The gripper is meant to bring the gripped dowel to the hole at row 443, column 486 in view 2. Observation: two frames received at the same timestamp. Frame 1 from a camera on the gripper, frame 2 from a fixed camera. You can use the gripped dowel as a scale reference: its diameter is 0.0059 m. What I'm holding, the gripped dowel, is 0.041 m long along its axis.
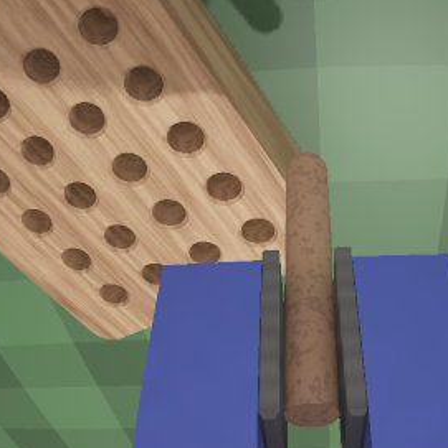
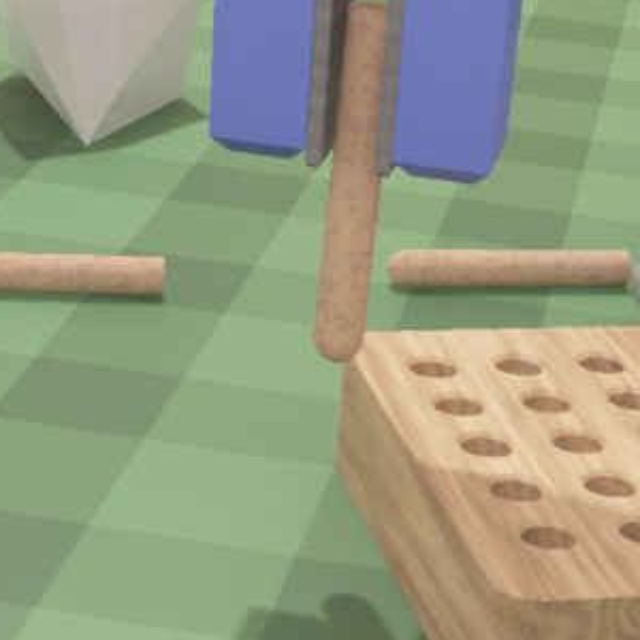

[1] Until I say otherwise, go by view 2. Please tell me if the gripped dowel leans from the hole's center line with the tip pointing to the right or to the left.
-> Left
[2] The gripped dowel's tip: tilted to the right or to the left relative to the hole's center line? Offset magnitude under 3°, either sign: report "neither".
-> neither
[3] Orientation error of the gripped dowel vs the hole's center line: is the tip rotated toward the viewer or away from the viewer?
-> Toward
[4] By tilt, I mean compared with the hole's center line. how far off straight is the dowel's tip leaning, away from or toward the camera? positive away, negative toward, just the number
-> -5°
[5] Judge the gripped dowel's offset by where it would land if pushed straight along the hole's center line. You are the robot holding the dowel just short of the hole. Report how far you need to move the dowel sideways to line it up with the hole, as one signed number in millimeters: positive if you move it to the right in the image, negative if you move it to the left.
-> +18.7 mm
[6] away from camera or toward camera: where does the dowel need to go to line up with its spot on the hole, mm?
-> toward camera, 2.5 mm
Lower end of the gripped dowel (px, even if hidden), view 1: (306,159)
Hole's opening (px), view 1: (184,139)
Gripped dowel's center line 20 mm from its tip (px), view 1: (308,264)
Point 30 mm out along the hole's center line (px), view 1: (155,275)
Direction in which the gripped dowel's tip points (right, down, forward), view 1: [0.00, -0.83, 0.56]
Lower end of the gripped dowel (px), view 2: (335,361)
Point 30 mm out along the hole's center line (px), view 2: (516,198)
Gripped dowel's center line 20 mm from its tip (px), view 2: (354,192)
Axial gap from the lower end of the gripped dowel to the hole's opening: 7.6 mm
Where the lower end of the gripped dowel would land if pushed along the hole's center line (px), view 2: (331,419)
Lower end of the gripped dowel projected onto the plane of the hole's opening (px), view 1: (305,132)
